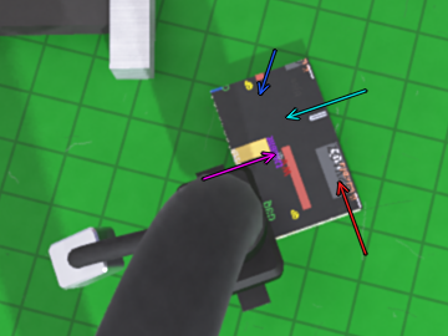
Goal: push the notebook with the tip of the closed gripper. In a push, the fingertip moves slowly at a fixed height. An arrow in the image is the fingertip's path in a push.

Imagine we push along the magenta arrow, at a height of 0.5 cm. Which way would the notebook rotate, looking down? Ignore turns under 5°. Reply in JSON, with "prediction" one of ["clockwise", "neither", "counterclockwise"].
{"prediction": "neither"}
